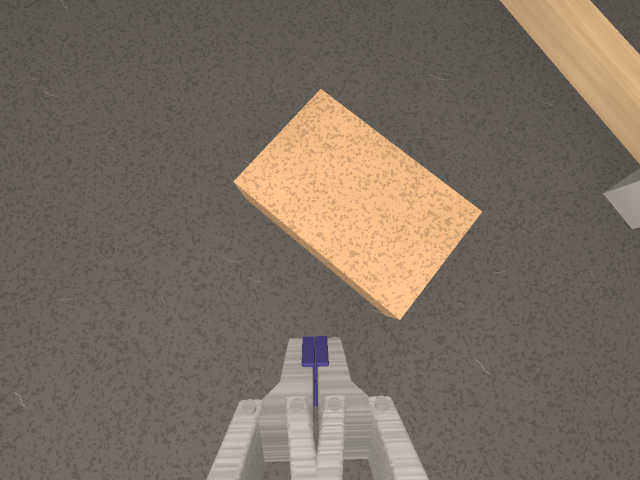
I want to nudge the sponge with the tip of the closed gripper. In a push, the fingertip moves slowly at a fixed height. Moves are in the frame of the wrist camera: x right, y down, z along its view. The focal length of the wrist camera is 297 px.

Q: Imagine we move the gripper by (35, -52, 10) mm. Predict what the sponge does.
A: It slides, and turns counterclockwise by about 30° (seen from above).
